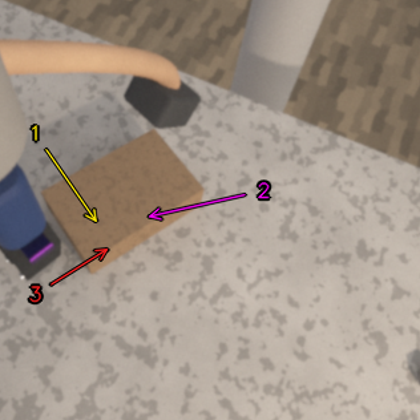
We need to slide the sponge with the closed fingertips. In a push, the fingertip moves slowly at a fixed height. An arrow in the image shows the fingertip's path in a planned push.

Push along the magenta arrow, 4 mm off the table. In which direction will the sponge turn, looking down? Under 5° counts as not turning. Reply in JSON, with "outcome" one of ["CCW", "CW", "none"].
{"outcome": "CW"}
